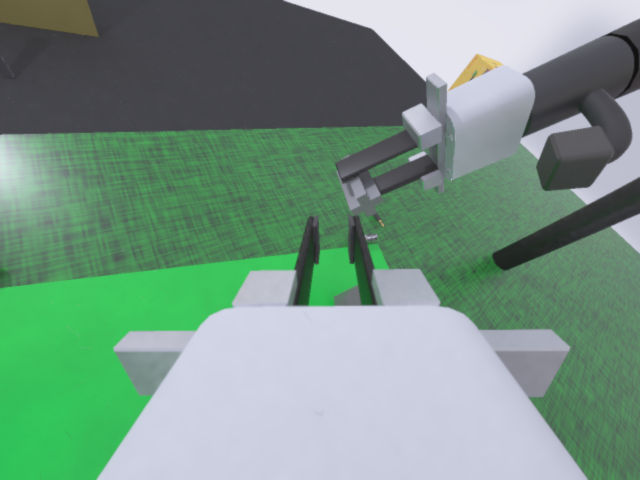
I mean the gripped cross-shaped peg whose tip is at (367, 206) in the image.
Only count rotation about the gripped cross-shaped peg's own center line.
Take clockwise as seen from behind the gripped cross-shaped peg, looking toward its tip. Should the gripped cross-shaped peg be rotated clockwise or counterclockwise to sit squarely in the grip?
counterclockwise
